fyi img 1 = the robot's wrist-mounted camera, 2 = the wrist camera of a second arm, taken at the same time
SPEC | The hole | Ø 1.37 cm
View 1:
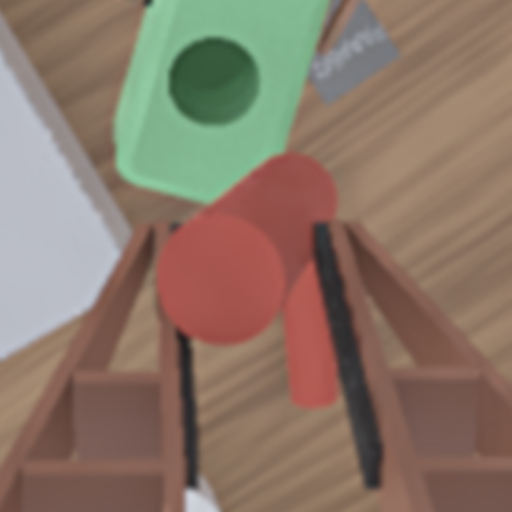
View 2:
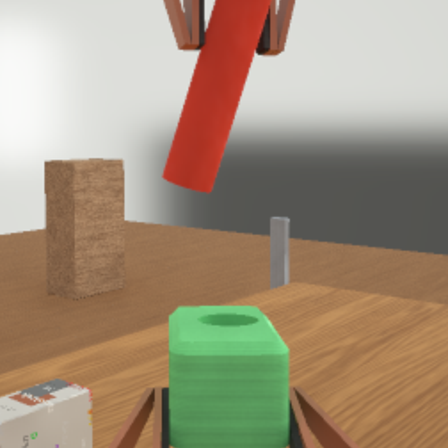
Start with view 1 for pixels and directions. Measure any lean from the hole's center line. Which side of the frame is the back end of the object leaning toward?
Left
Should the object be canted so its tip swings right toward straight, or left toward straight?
Left
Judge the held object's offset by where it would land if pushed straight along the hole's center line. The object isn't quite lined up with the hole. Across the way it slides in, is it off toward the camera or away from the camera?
away
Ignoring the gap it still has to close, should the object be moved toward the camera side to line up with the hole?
Yes
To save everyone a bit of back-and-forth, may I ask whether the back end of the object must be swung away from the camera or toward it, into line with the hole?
Away
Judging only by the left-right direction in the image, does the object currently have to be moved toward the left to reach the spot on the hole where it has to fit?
Yes
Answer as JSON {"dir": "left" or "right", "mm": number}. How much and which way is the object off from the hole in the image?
{"dir": "right", "mm": 5.5}
